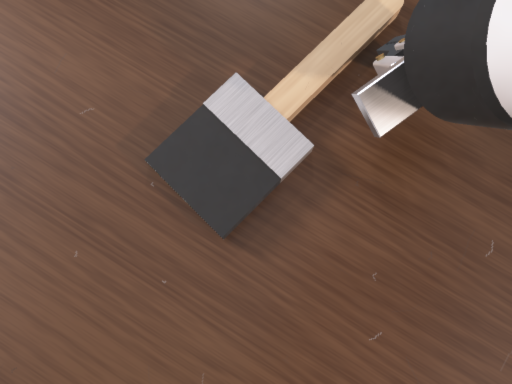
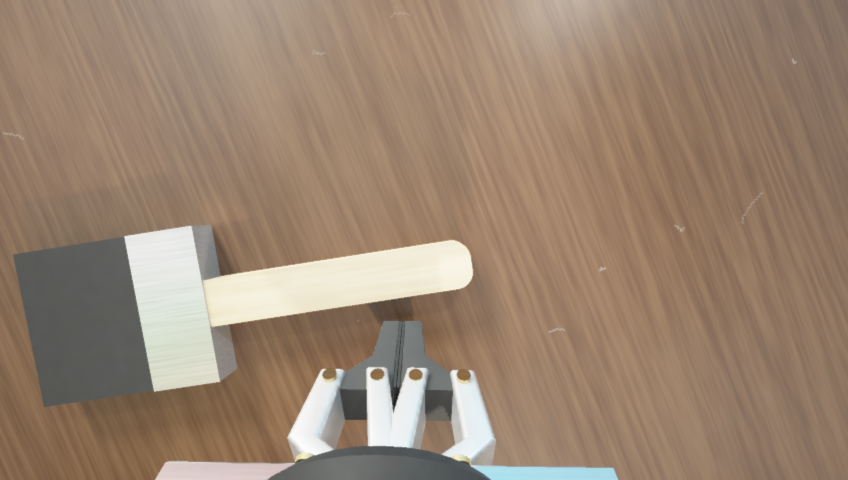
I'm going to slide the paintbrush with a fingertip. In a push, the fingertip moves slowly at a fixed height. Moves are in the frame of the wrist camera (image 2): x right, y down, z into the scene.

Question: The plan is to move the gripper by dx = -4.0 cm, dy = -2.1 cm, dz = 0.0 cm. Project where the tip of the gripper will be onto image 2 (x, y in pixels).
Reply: (299, 281)

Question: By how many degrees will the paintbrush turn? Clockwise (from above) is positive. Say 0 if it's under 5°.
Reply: -14
